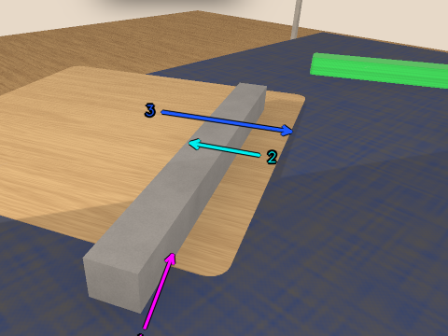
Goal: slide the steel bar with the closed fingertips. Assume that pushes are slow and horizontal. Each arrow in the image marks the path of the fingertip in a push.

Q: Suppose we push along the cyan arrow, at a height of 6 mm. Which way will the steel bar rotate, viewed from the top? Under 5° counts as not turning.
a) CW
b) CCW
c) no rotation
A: b
